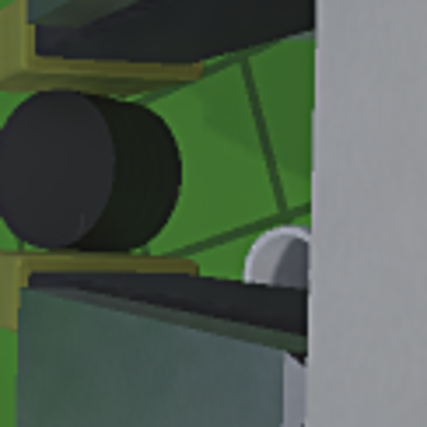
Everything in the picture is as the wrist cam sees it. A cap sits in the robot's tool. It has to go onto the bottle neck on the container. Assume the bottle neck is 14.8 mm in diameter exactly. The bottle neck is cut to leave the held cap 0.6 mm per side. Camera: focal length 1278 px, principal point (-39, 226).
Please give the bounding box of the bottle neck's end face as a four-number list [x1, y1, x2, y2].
[242, 225, 331, 326]
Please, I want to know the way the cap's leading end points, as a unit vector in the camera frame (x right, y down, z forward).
[0.70, 0.05, 0.72]
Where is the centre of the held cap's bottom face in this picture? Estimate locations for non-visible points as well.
(119, 177)
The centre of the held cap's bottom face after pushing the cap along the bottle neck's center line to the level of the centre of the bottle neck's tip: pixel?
(231, 186)
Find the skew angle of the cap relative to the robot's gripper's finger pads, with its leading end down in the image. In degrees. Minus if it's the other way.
2
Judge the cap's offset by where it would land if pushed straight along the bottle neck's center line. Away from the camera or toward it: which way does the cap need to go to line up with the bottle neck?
toward
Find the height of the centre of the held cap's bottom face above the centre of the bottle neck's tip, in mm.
28 mm
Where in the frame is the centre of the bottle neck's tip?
(286, 275)
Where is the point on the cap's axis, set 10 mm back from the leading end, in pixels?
(73, 171)
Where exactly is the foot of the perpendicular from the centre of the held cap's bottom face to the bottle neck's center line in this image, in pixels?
(176, 276)
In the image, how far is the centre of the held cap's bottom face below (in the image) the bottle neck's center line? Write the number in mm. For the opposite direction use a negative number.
-13
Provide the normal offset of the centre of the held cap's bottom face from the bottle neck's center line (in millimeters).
16 mm
